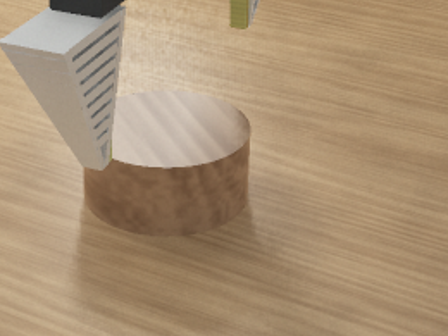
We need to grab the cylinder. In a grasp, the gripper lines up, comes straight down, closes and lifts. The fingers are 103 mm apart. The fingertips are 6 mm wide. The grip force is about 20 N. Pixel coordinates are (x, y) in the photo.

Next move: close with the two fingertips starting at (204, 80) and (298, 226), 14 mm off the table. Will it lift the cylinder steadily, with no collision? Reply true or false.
false
